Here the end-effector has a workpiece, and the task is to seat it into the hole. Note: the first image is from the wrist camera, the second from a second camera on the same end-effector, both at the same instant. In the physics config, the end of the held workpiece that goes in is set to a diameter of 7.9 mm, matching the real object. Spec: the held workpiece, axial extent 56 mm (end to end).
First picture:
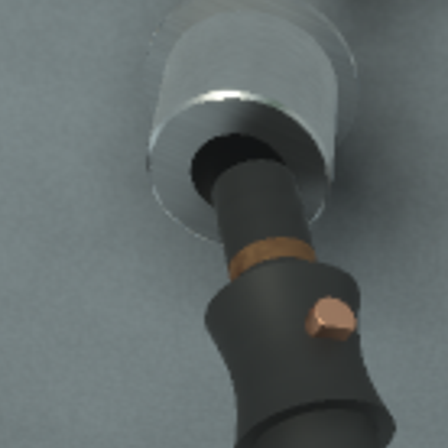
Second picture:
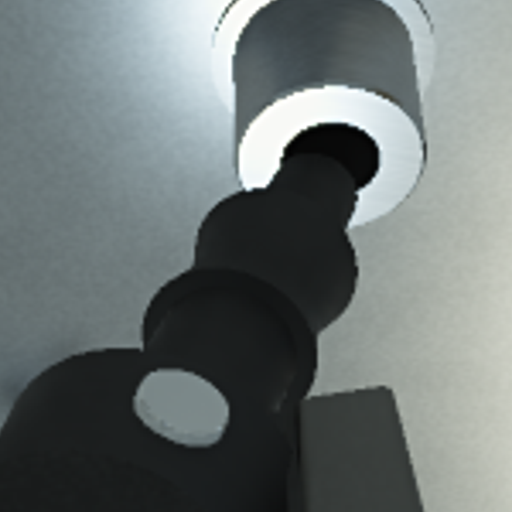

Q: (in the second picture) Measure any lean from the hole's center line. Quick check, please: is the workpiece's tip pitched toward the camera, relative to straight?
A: No
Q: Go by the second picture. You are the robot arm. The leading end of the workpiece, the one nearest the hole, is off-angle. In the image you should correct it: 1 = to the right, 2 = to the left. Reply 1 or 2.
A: 2
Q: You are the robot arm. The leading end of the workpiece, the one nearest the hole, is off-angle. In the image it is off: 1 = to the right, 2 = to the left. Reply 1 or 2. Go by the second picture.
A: 1
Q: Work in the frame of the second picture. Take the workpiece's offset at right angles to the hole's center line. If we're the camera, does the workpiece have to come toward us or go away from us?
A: toward us
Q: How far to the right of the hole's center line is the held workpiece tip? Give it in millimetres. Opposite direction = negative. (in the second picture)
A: -2
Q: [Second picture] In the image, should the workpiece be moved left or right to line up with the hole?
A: Right
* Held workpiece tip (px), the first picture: (253, 187)
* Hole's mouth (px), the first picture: (239, 175)
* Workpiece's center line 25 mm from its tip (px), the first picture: (310, 421)
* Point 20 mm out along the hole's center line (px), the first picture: (219, 314)
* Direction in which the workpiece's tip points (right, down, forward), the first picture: [-0.24, -0.88, 0.42]
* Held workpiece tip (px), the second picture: (315, 192)
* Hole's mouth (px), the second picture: (330, 161)
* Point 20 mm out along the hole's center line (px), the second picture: (342, 321)
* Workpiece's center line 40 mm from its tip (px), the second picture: (176, 442)
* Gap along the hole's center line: 3 mm
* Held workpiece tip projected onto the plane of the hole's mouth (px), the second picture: (313, 170)
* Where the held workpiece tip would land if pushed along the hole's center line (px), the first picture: (256, 168)
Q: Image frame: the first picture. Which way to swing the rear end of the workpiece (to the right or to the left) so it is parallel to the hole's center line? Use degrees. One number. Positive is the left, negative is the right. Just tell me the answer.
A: 17
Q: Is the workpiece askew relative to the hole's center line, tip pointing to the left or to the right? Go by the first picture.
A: Left
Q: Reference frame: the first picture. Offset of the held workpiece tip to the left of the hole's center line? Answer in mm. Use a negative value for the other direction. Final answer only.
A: -1
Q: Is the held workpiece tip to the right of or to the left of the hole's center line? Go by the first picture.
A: Right
